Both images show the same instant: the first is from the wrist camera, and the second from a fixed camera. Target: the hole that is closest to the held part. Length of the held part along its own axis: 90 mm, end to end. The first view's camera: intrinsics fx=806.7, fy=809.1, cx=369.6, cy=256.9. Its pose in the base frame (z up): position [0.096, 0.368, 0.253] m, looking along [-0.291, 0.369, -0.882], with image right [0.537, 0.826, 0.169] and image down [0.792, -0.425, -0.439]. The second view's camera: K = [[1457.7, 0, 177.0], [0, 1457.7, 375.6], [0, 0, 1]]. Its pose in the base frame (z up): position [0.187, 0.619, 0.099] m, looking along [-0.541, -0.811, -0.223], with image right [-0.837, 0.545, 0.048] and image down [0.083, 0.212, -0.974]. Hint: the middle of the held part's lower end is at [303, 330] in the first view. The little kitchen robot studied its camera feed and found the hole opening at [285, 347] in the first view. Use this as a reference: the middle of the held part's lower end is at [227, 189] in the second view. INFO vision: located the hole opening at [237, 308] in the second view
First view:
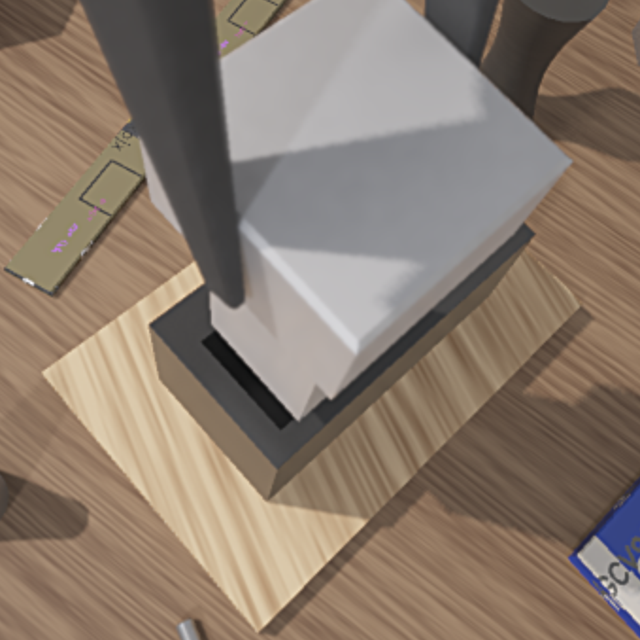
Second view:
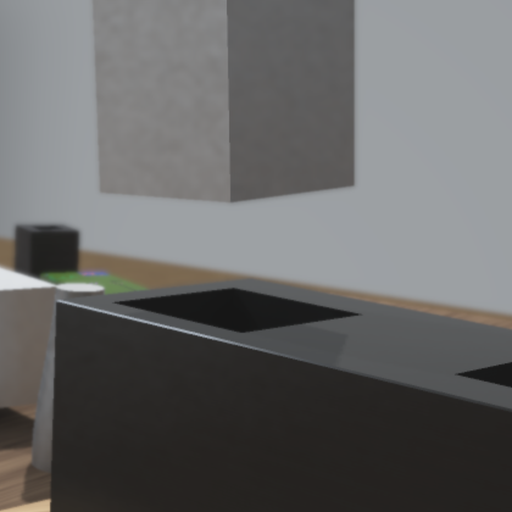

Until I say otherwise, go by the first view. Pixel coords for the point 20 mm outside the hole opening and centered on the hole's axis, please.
[292, 318]
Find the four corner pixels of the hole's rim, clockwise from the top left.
[200, 341], [290, 271], [368, 353], [280, 430]
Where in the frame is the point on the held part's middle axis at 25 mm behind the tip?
[314, 295]
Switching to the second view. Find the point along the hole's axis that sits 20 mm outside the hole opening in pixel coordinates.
[244, 192]
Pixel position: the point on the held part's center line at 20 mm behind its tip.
[224, 68]
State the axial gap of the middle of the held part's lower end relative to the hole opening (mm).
21
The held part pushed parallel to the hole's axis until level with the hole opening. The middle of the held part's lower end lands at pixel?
[220, 310]
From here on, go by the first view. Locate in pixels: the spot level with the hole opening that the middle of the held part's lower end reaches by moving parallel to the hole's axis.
[295, 359]
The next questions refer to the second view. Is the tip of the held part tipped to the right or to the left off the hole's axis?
right
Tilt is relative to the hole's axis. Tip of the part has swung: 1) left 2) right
2
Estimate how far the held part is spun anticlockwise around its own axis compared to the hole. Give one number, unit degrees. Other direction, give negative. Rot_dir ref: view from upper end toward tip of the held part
0
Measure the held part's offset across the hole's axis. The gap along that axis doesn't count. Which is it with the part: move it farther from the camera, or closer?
Move it farther from the camera, 3 mm.
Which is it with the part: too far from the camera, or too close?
Too close to the camera, 3 mm.
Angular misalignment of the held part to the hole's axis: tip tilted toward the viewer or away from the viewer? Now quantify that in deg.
0°
